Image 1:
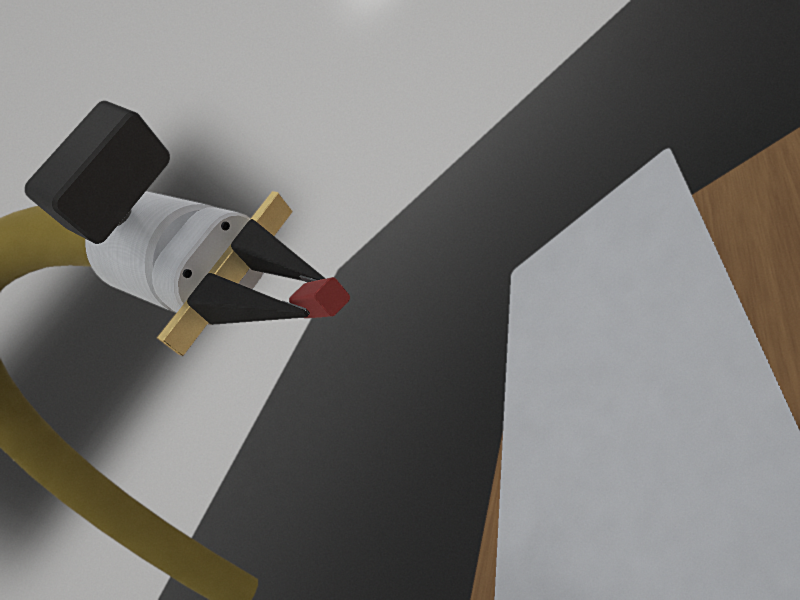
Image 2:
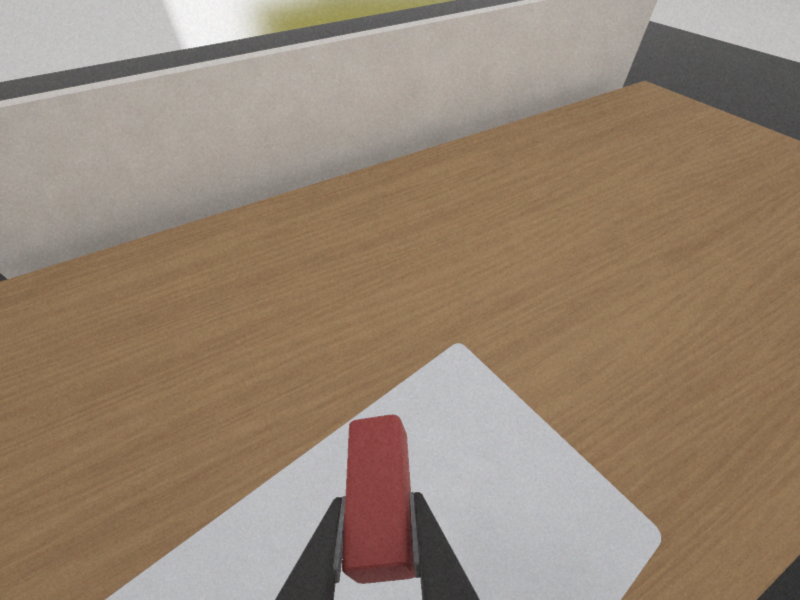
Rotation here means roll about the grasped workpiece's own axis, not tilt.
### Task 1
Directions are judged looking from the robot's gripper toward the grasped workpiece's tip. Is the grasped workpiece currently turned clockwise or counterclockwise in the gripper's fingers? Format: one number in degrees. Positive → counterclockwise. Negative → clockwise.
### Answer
10
